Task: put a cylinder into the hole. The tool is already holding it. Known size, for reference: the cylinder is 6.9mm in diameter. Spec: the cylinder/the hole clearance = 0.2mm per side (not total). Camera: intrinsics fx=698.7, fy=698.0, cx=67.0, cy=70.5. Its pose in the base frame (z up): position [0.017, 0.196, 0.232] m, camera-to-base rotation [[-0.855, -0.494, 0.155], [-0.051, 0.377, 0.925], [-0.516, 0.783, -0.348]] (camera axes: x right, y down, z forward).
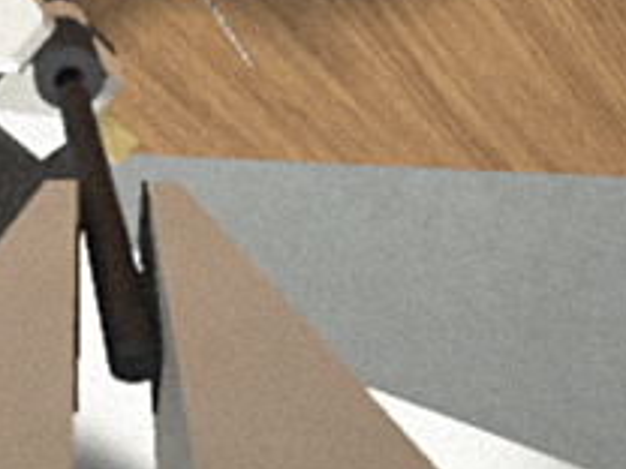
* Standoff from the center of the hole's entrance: 11 mm
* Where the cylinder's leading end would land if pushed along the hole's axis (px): (67, 72)
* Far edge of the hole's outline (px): (72, 93)
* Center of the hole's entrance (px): (69, 79)
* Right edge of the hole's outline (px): (84, 76)
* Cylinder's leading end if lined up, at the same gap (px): (74, 102)

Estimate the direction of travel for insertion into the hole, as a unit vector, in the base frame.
[0.42, 0.69, -0.59]
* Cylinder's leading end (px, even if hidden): (72, 94)

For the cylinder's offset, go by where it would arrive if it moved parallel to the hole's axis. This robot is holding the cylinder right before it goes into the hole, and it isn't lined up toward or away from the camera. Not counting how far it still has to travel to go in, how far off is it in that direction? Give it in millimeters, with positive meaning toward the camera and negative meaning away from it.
+2 mm

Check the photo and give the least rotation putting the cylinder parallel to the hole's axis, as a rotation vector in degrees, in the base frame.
[0, 0, 0]
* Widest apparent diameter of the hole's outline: 31 px
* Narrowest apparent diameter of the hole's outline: 28 px

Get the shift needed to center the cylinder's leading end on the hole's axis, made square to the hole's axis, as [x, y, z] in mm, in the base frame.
[-1.0, 1.4, 0.9]
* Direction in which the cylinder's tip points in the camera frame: [-0.09, -0.41, 0.91]
